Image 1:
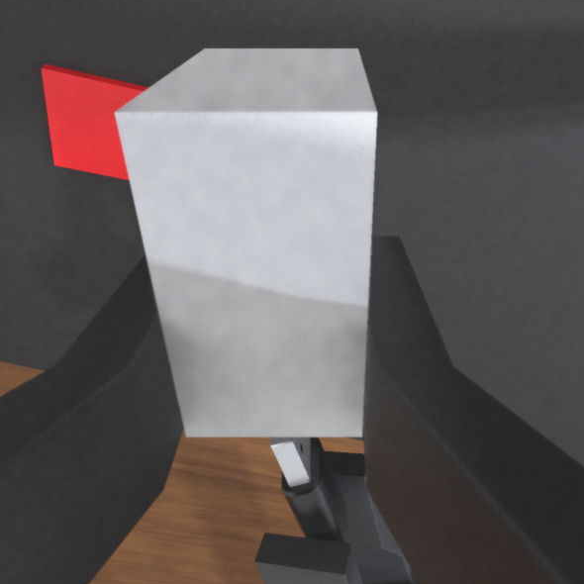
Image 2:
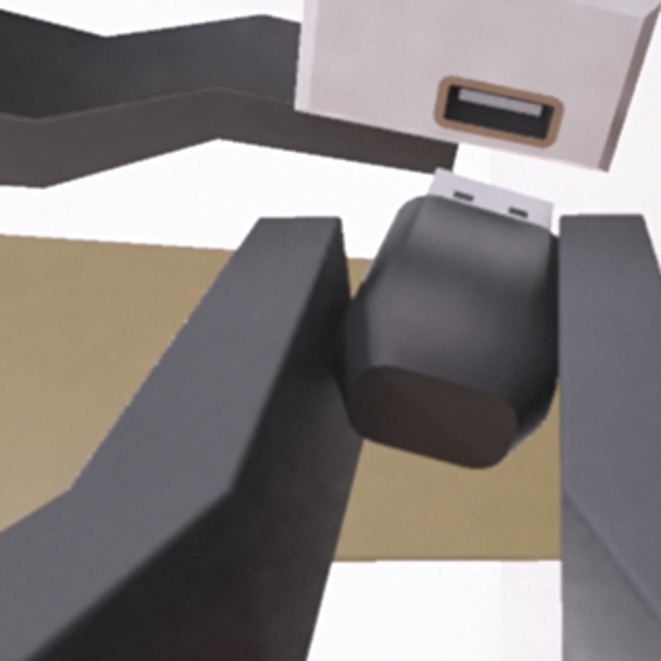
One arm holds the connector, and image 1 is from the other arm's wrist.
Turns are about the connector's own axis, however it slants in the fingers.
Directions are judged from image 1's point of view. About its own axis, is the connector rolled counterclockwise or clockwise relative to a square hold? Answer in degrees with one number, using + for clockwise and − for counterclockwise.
-17
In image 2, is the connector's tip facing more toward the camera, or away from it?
away
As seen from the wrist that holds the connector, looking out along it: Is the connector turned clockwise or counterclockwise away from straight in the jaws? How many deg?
clockwise, 17 degrees
